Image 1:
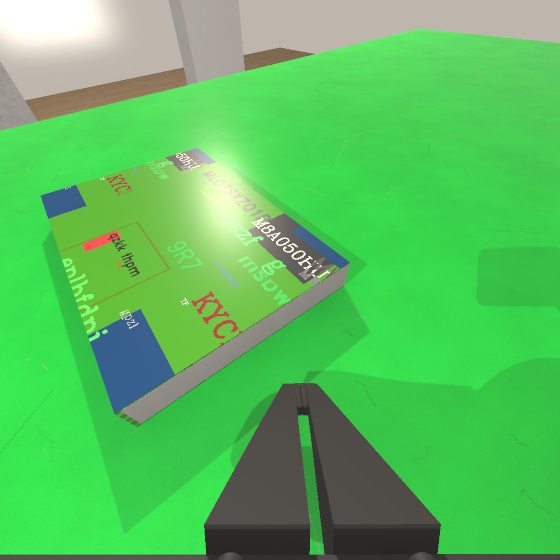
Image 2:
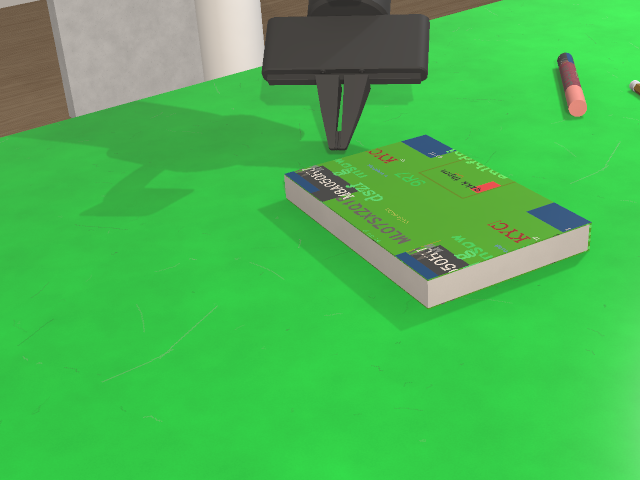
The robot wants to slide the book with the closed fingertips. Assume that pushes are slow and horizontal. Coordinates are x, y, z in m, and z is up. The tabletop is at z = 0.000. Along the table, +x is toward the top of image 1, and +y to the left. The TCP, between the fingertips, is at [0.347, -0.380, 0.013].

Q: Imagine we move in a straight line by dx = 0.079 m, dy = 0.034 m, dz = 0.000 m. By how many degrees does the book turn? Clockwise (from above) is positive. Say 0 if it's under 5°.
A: -8
